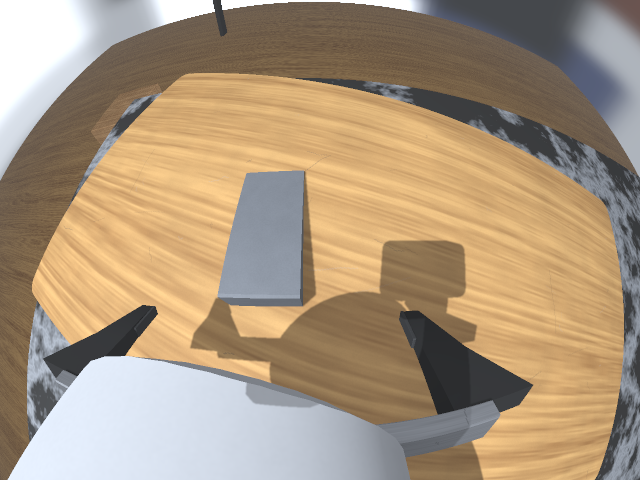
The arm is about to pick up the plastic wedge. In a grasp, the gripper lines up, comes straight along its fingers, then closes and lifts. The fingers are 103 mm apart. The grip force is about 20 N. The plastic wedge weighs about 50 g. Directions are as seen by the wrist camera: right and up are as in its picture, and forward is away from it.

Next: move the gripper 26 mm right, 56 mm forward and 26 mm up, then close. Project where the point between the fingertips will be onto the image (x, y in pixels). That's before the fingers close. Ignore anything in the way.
[330, 246]

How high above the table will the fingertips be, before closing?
11 mm

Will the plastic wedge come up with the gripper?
No

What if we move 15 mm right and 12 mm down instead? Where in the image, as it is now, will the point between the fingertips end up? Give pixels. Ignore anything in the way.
[305, 347]

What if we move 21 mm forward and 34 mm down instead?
[279, 368]
